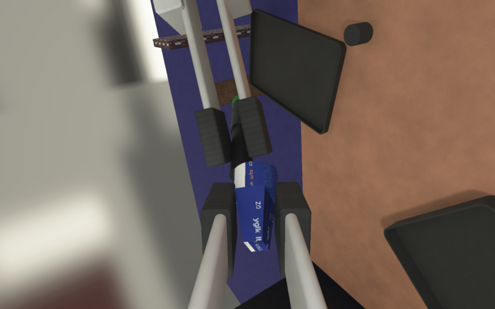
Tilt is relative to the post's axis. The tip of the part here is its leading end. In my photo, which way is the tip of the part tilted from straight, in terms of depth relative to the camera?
Toward the camera
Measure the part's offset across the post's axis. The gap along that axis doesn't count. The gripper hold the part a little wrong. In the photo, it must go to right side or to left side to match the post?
Left side
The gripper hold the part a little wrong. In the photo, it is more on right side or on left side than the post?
Right side
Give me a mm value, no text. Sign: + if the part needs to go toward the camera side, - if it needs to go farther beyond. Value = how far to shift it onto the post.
-11.5
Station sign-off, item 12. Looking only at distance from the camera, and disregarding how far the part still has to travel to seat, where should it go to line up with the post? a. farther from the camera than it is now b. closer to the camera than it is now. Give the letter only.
a
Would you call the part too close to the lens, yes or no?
Yes
